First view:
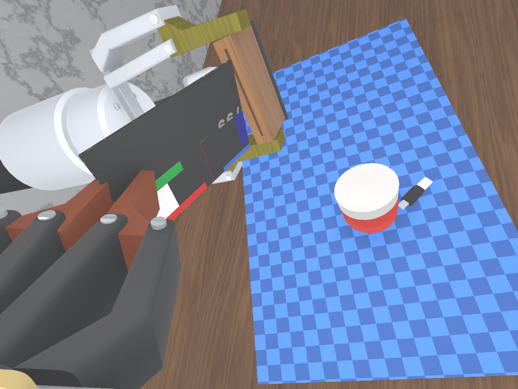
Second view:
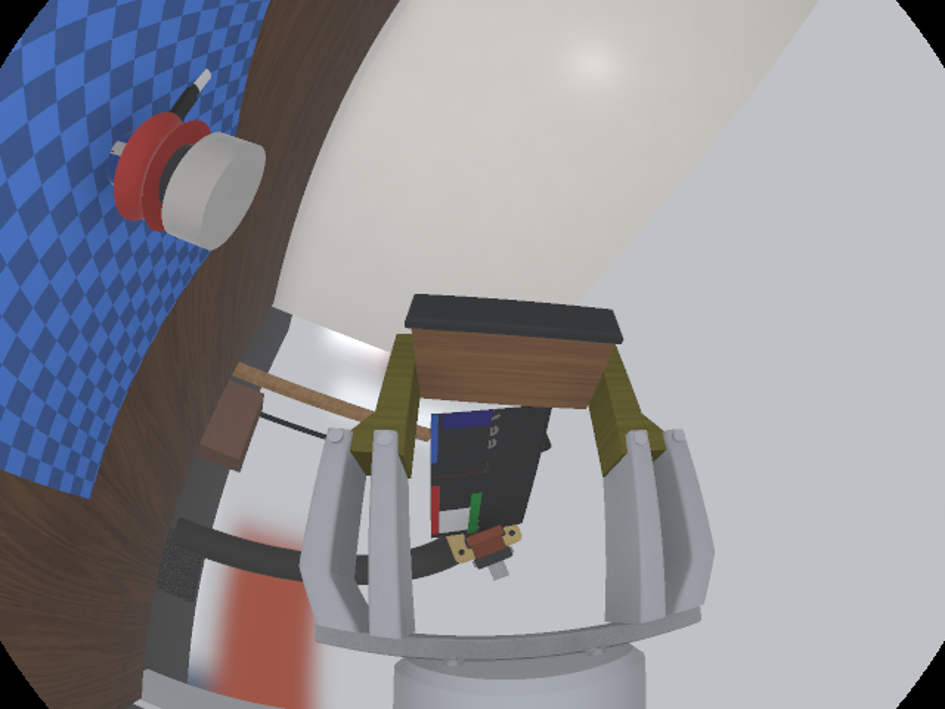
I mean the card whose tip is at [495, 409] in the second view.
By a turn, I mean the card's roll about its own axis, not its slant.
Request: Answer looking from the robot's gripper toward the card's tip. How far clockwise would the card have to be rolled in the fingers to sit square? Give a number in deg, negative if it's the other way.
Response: +14
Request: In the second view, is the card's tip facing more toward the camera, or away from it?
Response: Toward
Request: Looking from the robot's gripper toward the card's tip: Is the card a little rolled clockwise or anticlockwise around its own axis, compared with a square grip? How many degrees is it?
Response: Anticlockwise, 14°
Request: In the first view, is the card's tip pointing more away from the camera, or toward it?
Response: Away
